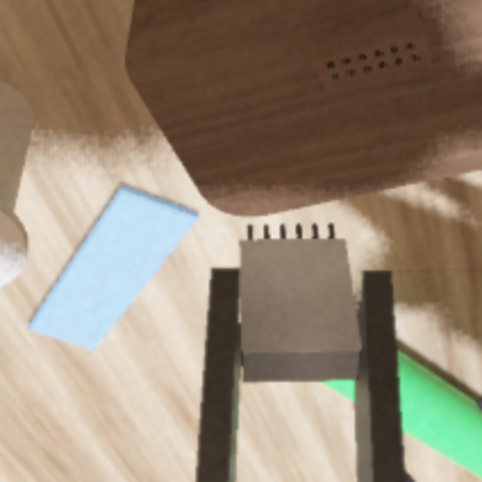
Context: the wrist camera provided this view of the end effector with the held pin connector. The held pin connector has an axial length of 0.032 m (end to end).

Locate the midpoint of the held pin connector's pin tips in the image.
(290, 232)

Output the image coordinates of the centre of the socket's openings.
(372, 61)

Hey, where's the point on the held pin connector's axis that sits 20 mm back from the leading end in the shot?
(296, 313)

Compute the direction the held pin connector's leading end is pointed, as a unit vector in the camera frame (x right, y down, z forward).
[-0.03, -0.65, 0.76]

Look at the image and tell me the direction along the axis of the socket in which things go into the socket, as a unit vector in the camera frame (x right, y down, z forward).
[0.03, -0.82, 0.57]

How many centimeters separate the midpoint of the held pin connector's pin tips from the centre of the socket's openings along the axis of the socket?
1.66 cm

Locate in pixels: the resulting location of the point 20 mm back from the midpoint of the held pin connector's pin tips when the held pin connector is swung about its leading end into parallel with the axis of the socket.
(288, 336)

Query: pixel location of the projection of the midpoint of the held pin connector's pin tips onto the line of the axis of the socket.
(377, 138)

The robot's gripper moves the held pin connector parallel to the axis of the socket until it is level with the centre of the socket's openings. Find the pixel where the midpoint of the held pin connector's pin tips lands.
(291, 156)

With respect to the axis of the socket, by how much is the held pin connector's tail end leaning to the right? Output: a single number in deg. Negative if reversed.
4

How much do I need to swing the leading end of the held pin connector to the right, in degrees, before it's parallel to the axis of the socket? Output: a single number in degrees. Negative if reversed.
4

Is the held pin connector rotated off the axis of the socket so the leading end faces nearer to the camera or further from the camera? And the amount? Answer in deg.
Further, 14 degrees

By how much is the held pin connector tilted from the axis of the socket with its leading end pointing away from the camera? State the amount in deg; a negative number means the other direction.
14

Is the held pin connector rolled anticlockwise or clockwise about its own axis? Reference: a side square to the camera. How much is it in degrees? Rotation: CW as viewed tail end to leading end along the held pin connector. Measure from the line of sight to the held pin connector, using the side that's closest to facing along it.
Clockwise, 5 degrees

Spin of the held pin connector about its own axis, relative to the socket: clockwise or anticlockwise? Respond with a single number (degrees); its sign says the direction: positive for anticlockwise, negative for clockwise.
-20

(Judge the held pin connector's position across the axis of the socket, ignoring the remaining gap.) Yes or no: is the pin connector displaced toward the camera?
No

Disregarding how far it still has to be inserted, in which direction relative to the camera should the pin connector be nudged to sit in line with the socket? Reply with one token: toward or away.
toward
